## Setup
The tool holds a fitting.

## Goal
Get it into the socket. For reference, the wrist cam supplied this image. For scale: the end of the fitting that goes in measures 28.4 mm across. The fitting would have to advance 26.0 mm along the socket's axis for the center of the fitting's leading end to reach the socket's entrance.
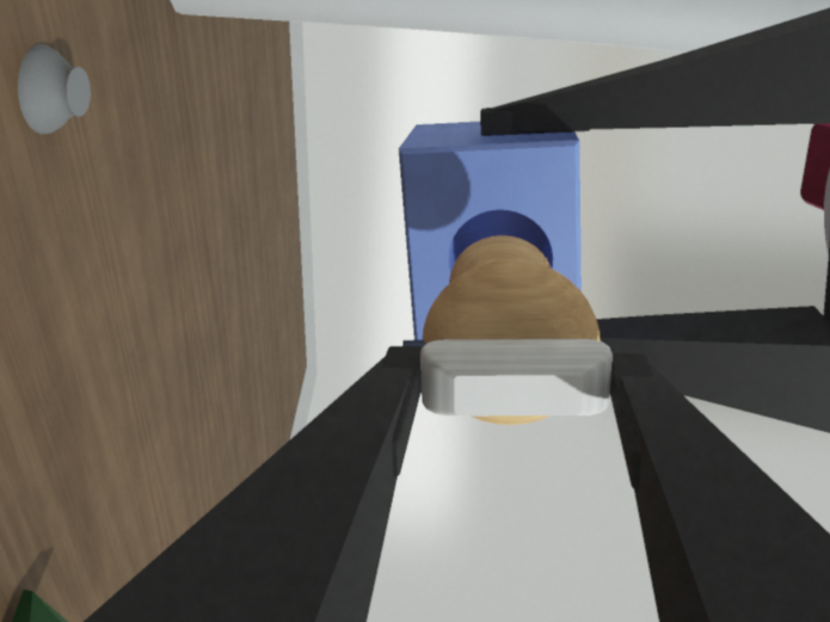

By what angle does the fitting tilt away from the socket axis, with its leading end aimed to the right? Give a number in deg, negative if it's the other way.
-3
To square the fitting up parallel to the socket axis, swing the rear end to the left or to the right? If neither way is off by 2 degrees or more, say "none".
Left
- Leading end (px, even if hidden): [500, 283]
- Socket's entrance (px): [500, 259]
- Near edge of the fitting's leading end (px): [501, 236]
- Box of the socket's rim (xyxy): [448, 209, 552, 307]
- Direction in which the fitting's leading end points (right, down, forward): [0.01, -0.27, 0.96]
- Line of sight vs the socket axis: 20 degrees
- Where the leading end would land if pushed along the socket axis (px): [501, 251]
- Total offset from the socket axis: 2.7 mm
